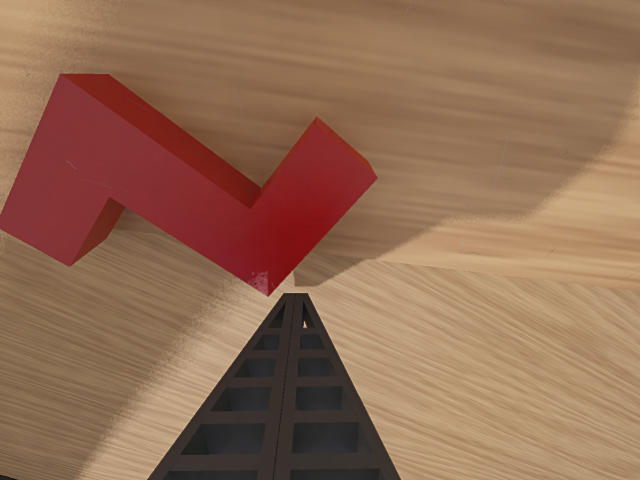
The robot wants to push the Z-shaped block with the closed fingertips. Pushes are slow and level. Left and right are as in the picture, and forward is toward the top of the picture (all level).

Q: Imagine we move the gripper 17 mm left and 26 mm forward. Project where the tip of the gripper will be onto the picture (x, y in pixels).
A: [249, 247]

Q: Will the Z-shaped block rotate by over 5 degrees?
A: No
